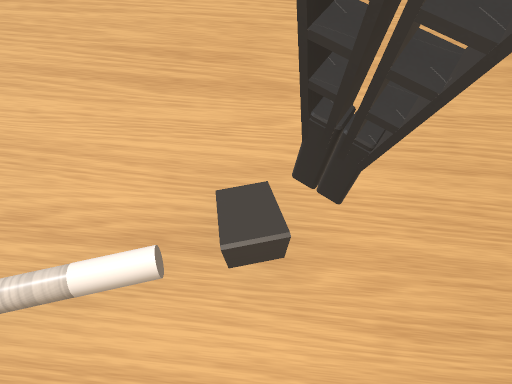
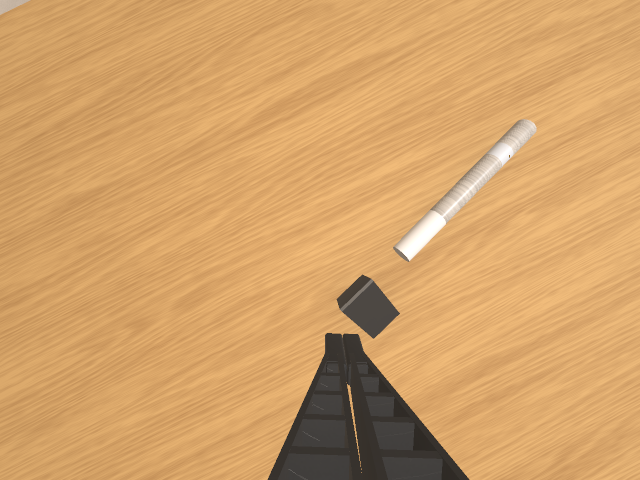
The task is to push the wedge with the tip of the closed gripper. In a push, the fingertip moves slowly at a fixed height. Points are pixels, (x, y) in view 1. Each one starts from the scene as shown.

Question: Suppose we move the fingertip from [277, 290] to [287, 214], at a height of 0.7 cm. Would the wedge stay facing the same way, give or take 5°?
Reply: No

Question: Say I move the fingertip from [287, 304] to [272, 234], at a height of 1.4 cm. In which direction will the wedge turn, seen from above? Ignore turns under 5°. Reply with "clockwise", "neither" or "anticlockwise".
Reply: anticlockwise

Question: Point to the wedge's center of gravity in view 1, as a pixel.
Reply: [250, 227]

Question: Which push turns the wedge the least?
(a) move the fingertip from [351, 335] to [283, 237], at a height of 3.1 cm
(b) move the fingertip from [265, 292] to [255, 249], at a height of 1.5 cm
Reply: (b)
